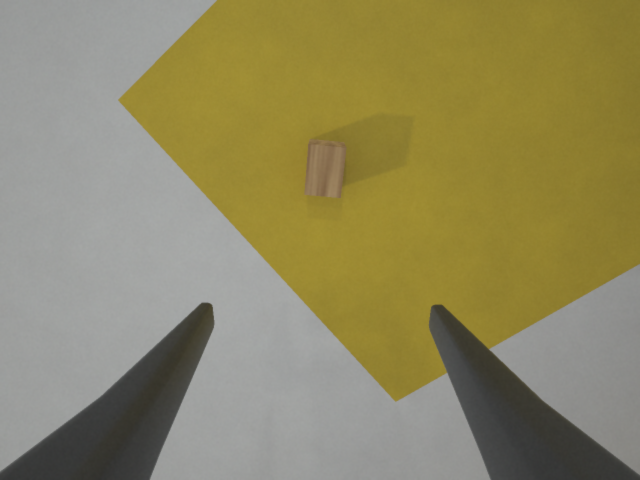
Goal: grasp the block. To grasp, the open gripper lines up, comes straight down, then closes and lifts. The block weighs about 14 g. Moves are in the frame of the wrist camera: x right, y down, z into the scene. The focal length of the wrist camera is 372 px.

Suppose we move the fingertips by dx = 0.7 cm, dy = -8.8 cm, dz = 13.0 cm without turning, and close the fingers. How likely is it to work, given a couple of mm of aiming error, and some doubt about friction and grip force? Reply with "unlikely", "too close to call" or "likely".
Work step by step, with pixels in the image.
Open fingertips: (276, 151) and (384, 151)
Their height above the table: 0.8 cm
Way in: clear.
The fingers overlap it by 2.1 cm from their tips.
Width at the pads: 2.5 cm
Once gripped, the pads press on it head-on.
Weight: about 14 g
Center of mass: (324, 167), 1.1 cm horizontally from the middle of where it's gripped
The pads can hold that.
Answer: likely

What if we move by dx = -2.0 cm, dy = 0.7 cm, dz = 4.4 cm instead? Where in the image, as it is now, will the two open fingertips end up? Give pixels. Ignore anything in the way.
(197, 311) and (358, 312)

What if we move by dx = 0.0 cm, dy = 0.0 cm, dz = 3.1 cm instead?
(234, 299) and (408, 301)

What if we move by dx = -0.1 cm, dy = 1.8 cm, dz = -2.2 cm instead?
(188, 393) and (450, 396)

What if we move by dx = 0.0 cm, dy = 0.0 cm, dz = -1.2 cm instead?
(202, 323) and (441, 325)

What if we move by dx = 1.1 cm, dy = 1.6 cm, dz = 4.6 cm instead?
(264, 328) and (423, 329)

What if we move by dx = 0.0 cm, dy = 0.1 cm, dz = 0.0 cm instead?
(213, 318) and (429, 320)

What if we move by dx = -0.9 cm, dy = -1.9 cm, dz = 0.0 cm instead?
(186, 260) and (402, 261)

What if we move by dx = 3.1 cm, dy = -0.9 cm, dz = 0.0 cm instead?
(301, 289) and (518, 290)
